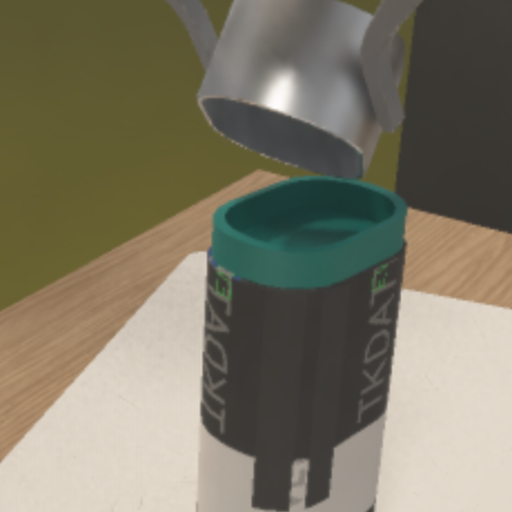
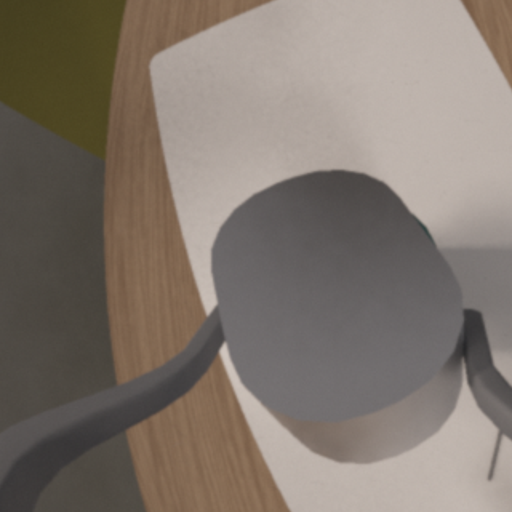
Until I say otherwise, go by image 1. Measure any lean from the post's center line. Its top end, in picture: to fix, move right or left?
left

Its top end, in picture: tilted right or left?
right

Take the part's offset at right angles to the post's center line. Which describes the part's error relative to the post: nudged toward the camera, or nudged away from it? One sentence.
It's nudged toward the camera.

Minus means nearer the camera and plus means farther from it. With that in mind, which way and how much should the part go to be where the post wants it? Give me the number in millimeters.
+6.1 mm

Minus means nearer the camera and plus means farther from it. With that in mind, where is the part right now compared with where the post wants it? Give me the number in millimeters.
-6.1 mm

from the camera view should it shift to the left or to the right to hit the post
to the right

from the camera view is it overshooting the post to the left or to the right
to the left

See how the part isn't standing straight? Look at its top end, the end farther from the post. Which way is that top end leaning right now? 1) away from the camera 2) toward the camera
1

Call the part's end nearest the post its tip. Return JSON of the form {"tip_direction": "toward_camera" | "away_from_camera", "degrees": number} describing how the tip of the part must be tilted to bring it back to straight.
{"tip_direction": "away_from_camera", "degrees": 31}
